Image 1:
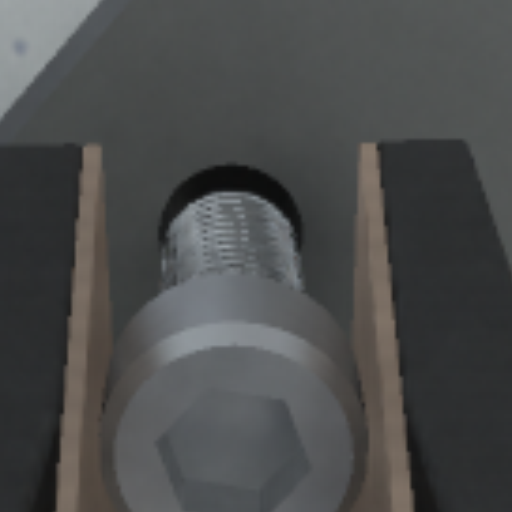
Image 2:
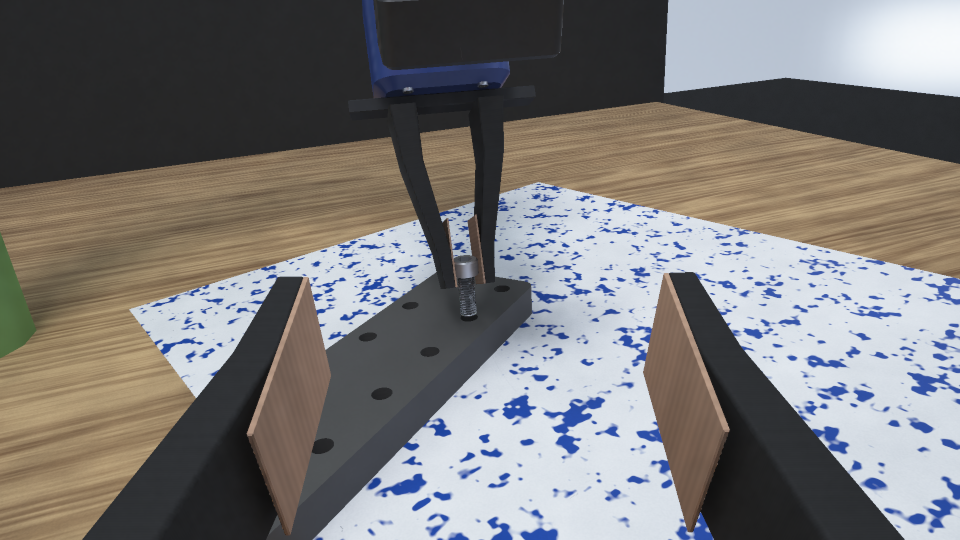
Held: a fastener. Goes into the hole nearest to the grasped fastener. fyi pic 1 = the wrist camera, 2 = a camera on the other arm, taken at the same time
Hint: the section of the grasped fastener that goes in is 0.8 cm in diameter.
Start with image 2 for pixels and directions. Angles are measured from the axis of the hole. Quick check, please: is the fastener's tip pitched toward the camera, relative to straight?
Yes
